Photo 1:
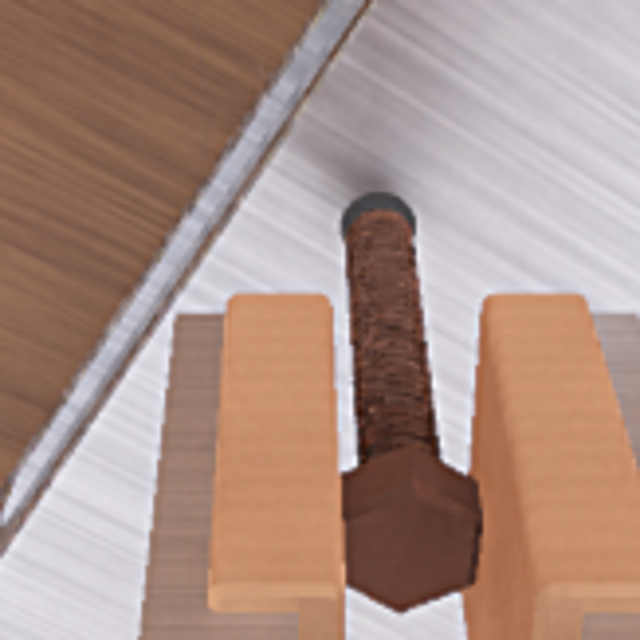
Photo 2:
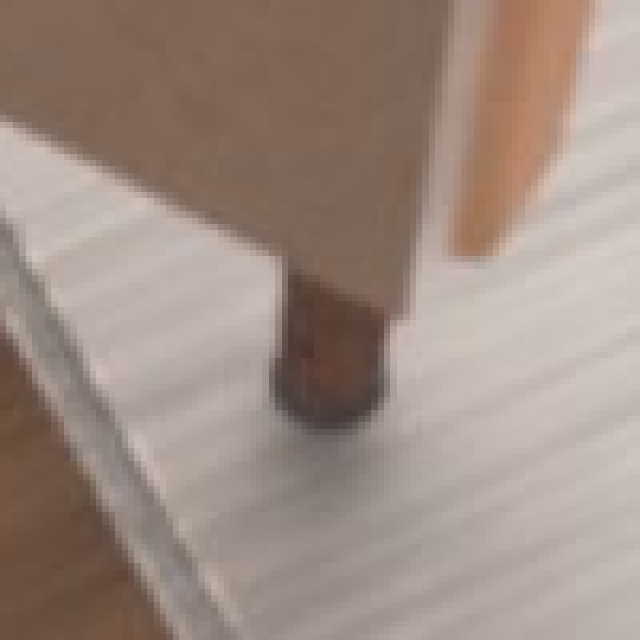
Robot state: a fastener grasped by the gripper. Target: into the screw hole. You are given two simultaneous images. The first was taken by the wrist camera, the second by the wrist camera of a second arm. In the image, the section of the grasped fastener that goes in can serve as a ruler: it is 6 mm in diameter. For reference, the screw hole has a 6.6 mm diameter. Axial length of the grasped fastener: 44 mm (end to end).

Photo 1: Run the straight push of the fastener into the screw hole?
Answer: Yes. It's lined up and straight, so slide it straight in.
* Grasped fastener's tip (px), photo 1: [379, 239]
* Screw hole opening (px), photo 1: [378, 227]
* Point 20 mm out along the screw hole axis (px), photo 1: [389, 344]
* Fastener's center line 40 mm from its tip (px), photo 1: [404, 516]
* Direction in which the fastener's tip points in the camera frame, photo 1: [0.00, -0.58, 0.81]
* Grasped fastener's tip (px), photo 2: [331, 358]
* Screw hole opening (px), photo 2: [328, 378]
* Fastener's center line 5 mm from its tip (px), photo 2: [335, 310]
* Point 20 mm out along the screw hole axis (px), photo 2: [349, 167]
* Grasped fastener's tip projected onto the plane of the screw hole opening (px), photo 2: [329, 378]
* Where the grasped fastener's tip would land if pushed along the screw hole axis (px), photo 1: [378, 227]
